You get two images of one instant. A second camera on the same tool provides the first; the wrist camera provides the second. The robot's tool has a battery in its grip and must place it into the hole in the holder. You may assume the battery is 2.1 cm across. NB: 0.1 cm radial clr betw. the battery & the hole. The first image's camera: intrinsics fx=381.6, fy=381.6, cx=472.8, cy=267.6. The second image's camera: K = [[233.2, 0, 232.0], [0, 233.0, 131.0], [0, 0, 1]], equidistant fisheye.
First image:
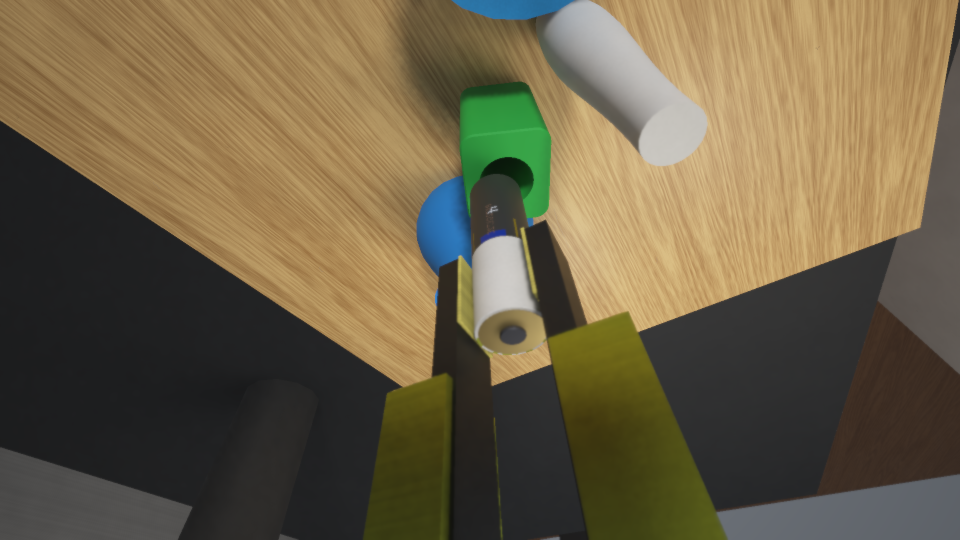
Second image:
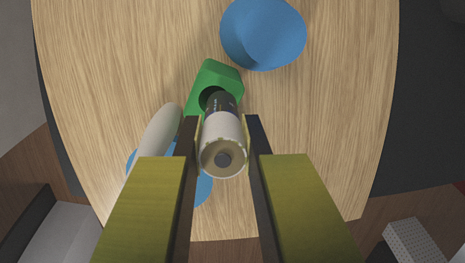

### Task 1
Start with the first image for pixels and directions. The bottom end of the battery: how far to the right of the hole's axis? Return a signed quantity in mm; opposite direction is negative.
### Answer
-5.4
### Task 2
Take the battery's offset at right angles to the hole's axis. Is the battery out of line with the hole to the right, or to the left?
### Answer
left
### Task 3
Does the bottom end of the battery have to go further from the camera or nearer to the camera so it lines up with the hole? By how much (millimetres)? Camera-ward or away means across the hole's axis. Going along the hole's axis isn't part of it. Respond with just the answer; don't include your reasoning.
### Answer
Nearer, 1.1 mm
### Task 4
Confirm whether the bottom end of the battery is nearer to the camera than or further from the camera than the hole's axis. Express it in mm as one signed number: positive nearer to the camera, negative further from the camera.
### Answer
-1.1
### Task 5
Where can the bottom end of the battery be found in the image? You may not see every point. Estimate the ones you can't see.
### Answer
(495, 196)
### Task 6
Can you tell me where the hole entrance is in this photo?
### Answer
(506, 182)
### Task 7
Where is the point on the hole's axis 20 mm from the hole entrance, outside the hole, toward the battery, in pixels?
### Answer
(511, 208)
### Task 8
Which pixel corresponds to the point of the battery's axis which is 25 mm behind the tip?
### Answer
(500, 233)
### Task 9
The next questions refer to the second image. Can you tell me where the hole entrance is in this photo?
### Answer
(214, 100)
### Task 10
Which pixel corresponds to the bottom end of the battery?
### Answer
(221, 104)
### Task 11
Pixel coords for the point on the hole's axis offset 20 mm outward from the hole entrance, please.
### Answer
(213, 110)
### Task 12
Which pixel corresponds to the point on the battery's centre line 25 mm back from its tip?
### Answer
(221, 118)
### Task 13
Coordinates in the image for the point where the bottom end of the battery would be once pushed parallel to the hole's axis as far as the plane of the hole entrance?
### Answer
(221, 101)
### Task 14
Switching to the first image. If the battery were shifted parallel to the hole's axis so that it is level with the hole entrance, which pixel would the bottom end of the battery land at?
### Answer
(494, 187)
